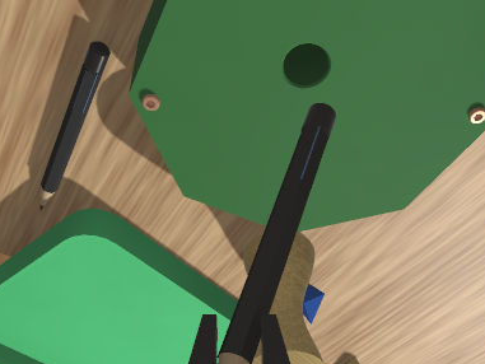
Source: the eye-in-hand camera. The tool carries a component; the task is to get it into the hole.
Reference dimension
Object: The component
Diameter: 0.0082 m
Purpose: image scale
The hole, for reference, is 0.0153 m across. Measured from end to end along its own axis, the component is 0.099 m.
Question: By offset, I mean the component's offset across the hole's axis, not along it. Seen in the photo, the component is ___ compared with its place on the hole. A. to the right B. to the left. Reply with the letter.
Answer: A
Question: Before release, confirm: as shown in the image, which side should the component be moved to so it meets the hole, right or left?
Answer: Left
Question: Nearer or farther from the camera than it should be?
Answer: nearer
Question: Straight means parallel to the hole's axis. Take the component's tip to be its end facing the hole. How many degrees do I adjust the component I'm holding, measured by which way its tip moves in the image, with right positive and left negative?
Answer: -18°
